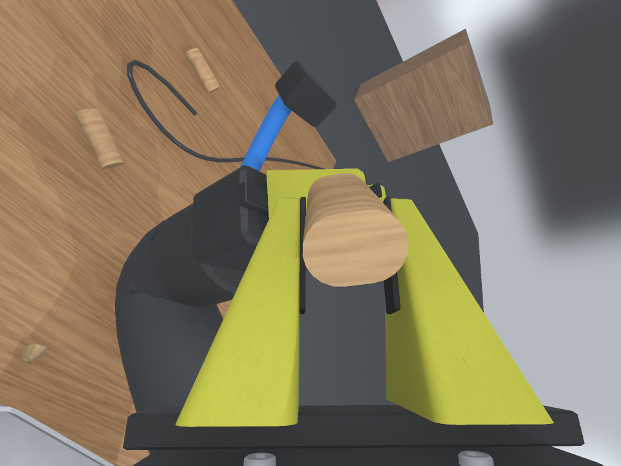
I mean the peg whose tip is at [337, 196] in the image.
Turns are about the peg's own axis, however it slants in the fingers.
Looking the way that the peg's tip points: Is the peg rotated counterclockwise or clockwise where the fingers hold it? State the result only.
counterclockwise
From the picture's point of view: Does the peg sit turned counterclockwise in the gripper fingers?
yes
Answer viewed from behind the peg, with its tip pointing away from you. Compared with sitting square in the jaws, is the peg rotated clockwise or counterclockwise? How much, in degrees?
counterclockwise, 8°
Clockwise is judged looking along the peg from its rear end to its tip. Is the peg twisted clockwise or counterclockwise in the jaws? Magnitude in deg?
counterclockwise, 8°
